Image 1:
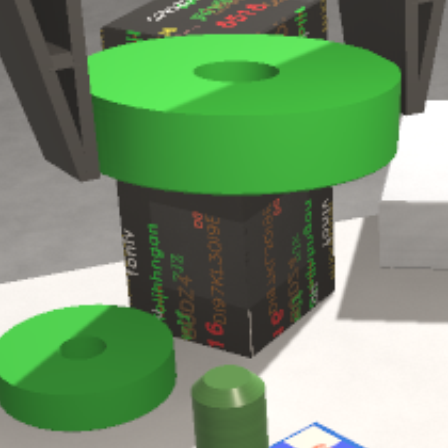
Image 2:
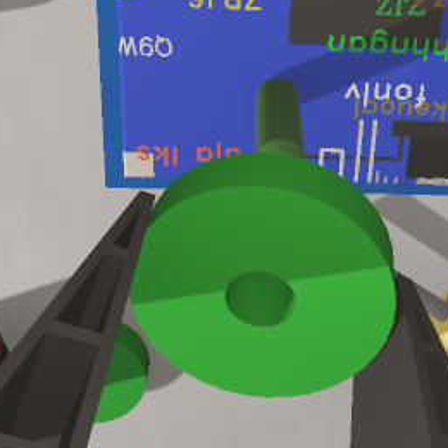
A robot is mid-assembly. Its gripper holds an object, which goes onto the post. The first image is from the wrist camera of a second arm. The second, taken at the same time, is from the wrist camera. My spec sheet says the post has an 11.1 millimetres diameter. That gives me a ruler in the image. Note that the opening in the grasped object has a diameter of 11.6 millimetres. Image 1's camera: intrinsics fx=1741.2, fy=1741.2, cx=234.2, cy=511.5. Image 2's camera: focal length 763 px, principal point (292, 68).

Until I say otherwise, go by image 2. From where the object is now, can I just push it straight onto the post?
Not yet. Tilt the object's tail end 7° right and 2° towards the camera, pivoting on its leading end. Shift the object 3.1 mm right and 1.8 mm away from the camera. Then slide it straight on.
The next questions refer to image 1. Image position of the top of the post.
(227, 377)
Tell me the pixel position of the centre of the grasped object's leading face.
(236, 146)
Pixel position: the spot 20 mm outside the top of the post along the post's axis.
(218, 254)
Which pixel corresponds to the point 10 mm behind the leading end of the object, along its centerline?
(236, 72)
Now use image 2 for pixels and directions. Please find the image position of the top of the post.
(280, 165)
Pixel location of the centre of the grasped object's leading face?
(267, 259)
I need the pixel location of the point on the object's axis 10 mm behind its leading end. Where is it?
(260, 298)
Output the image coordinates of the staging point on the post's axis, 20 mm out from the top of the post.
(283, 217)
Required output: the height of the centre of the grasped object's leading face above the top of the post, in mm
35.6 mm
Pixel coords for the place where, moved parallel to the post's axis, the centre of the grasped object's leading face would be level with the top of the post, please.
(266, 159)
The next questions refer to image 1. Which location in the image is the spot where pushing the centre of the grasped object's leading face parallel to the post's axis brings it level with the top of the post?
(250, 372)
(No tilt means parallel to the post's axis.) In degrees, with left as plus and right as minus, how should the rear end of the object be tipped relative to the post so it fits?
+4°
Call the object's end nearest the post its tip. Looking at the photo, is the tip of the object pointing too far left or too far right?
It's pointing too far left.
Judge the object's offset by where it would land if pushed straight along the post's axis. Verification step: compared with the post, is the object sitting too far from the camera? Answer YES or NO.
YES
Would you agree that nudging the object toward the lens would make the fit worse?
No
